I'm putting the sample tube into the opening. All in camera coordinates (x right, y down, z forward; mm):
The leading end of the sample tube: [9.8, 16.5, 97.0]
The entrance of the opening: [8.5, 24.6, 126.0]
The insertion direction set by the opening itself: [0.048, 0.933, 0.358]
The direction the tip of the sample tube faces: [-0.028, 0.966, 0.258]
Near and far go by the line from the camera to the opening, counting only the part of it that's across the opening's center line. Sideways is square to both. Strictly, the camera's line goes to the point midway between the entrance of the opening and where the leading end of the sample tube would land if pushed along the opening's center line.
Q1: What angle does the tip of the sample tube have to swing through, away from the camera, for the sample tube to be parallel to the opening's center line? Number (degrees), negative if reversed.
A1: 6
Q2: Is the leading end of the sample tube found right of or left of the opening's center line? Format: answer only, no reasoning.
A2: Right
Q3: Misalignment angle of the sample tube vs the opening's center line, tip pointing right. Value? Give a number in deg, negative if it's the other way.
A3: -4
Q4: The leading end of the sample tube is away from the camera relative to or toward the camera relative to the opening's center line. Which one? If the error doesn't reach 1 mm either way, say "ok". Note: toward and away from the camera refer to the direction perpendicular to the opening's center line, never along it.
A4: Toward
